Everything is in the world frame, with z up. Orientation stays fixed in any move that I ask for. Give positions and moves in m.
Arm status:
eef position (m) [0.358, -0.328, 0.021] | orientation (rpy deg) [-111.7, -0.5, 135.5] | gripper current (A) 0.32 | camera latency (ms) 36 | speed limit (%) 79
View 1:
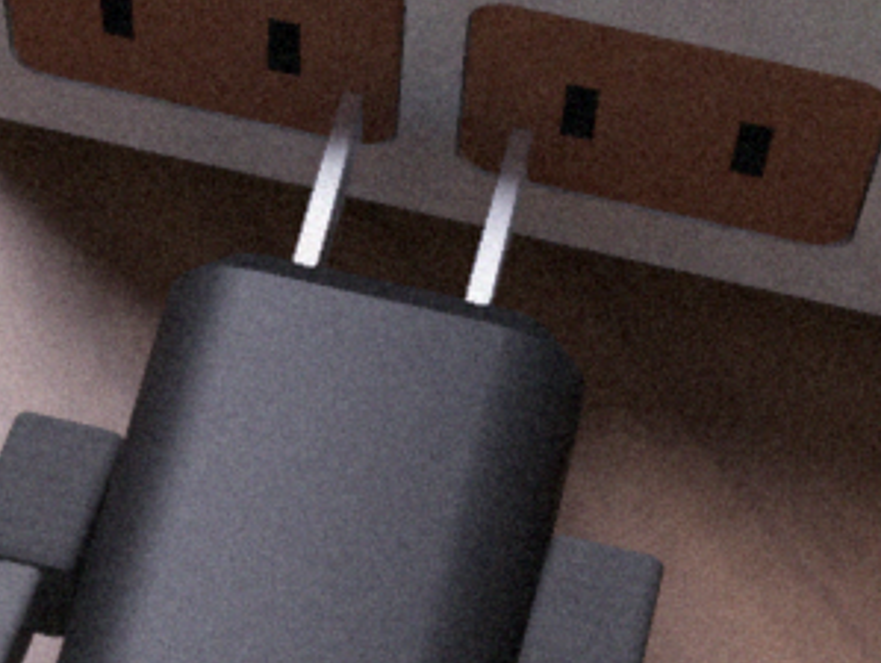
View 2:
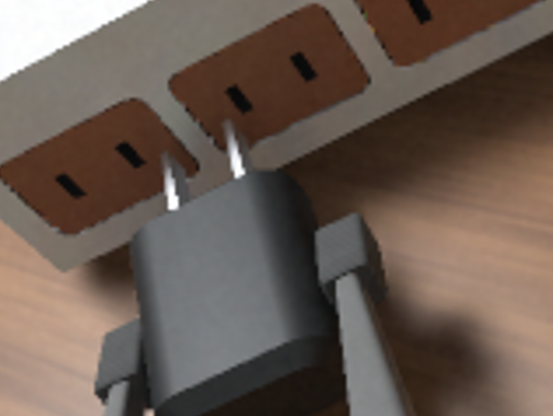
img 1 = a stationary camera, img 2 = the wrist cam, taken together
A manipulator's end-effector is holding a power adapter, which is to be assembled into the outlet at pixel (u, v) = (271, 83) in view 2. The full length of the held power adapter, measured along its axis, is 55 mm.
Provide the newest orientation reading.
[-111.7, -0.5, 135.5]

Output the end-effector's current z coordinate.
0.021

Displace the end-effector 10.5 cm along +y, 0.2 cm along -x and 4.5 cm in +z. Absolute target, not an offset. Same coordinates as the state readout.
[0.356, -0.223, 0.066]
